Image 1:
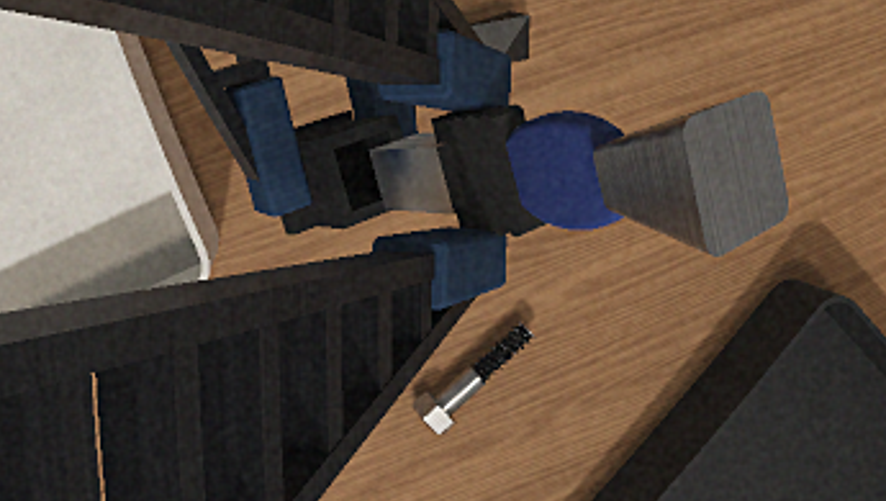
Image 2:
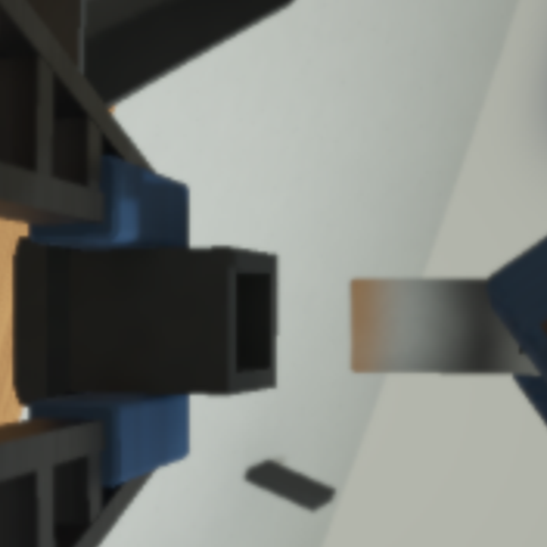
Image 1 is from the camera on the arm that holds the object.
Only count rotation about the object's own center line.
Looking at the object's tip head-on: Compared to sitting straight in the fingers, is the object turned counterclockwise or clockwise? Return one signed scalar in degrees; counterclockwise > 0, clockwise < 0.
-18.7
